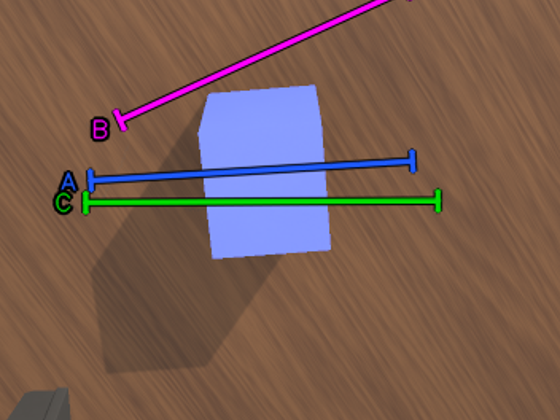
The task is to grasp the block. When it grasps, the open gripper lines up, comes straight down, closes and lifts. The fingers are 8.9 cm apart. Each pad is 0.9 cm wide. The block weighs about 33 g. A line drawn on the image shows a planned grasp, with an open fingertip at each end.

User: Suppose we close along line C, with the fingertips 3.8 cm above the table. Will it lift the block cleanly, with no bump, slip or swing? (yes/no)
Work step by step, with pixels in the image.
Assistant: Open fingertips: (85, 202) and (438, 200)
Way in: clear.
Between the pads: nothing. They close 0.5 cm short of it.
Answer: no
